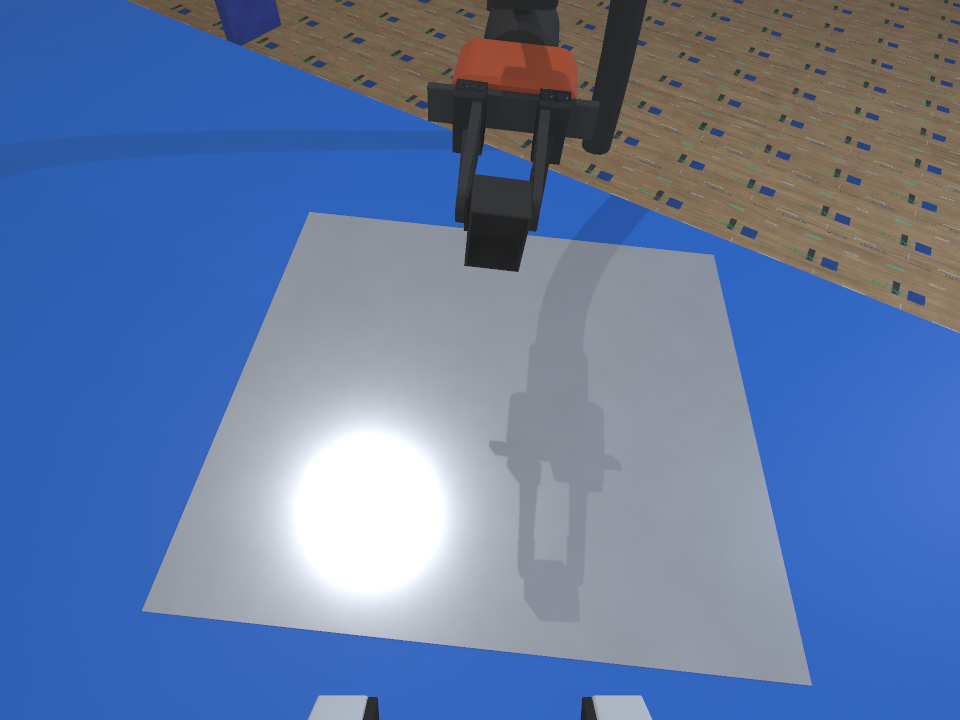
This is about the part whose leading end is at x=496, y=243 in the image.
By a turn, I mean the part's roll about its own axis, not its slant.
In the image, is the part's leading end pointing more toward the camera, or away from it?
Toward
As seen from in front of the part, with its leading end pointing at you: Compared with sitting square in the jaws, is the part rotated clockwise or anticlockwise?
Clockwise
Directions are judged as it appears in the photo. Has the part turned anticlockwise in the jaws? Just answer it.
No
